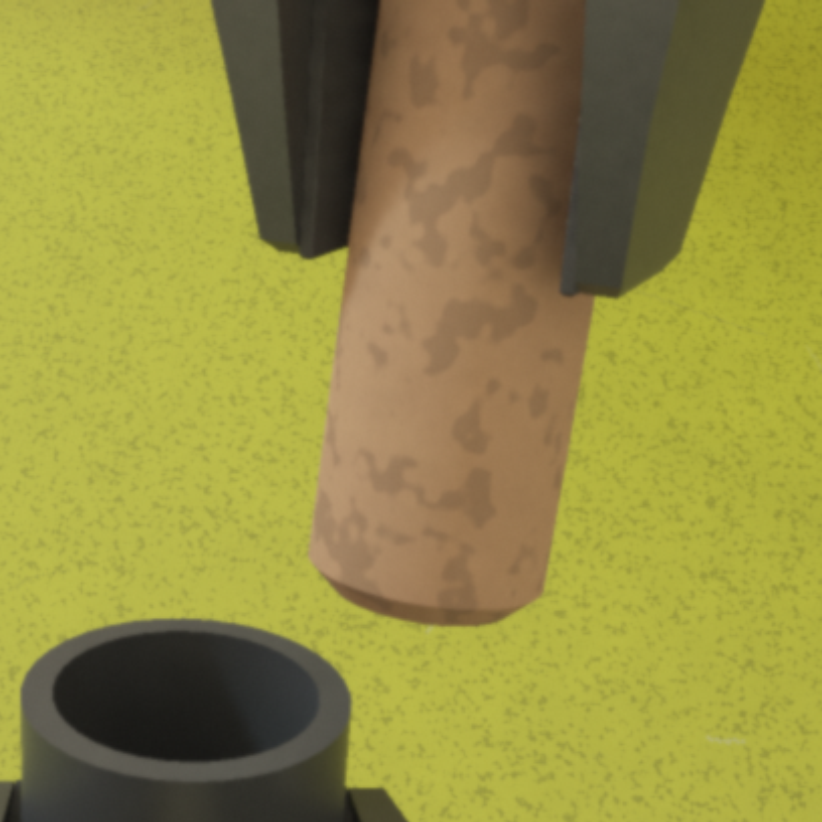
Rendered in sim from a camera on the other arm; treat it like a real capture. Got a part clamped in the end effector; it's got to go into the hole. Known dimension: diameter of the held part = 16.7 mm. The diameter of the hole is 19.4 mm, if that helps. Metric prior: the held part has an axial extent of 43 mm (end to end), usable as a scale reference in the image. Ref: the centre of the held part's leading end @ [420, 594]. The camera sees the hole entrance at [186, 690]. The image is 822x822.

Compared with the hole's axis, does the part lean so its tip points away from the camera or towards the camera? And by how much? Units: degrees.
6° towards

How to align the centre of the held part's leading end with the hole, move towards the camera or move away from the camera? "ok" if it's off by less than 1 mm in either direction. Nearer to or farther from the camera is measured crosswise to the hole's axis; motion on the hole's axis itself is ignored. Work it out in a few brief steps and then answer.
Tip at [420, 594], hole at [186, 690]
Gap along the axis ≈ 7.5 mm
Pushed straight in, it lands at [411, 687]
Its miss has a component of 21.2 px away from the camera
Scale that way ≈ 6.62 px/mm
Offset = 21.2 / 6.62 = 3.2 mm
Answer: towards

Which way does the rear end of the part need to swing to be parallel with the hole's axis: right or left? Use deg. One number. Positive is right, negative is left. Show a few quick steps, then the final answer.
Tip at [420, 594]
30 mm back along its center line: [486, 168]
If it were straight, that would be at [462, 170]
The difference has a component of 28.3 px right
At about 15.53 px/mm, that's 28.3 / 15.53 = 1.8 mm
Its rear end leans asin(1.8 / 30) = 3° that way, so its tip points left
Answer: -3

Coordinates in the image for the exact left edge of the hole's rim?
[54, 680]

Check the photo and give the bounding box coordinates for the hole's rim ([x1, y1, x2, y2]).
[52, 631, 319, 762]

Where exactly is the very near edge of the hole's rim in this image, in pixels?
[170, 761]

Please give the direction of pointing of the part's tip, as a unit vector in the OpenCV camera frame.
[-0.10, 0.96, 0.25]

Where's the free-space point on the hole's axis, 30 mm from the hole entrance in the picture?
[200, 282]

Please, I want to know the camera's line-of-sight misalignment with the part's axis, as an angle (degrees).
72

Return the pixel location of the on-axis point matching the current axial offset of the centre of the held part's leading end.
[189, 596]
